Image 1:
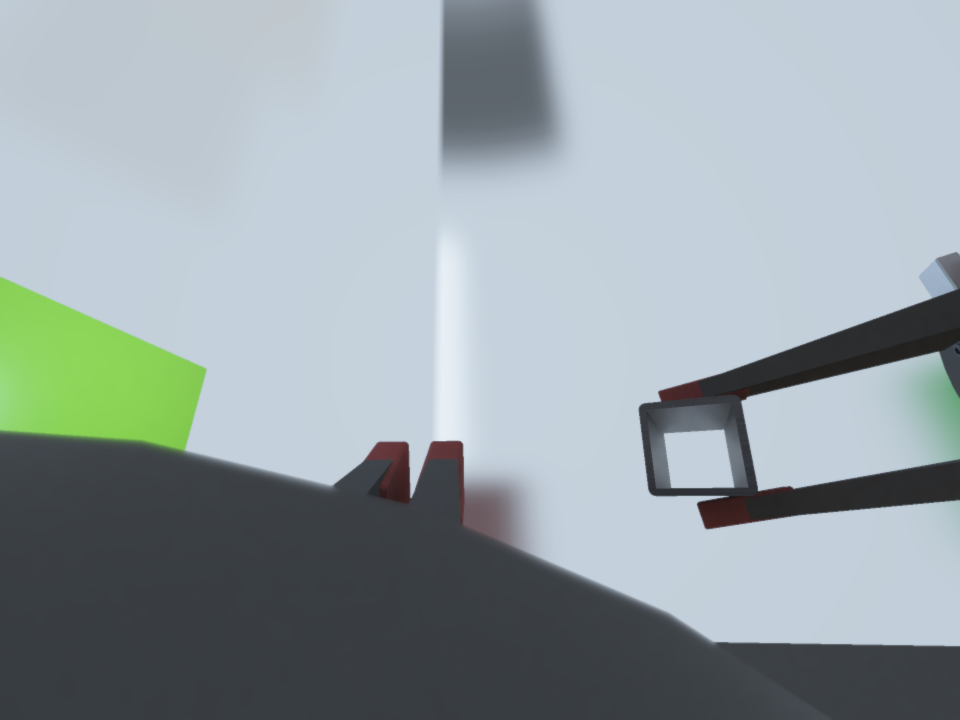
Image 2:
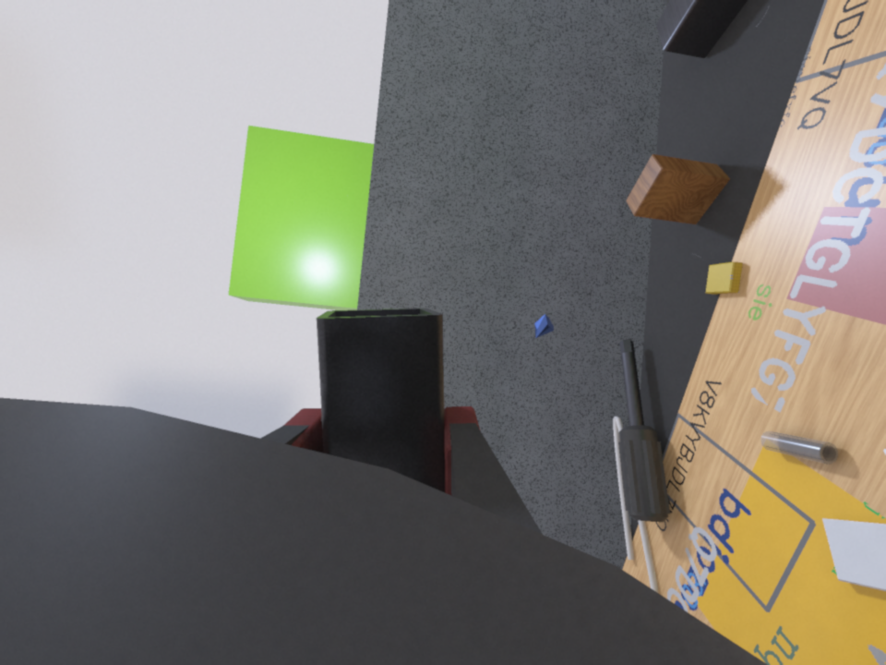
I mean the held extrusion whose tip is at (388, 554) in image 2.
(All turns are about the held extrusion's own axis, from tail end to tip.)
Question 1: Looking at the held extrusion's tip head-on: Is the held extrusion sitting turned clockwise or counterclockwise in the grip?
clockwise

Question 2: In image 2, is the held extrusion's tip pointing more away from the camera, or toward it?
away

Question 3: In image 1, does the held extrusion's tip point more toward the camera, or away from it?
toward

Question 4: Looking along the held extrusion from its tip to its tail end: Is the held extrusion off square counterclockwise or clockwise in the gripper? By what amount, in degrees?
10 degrees clockwise
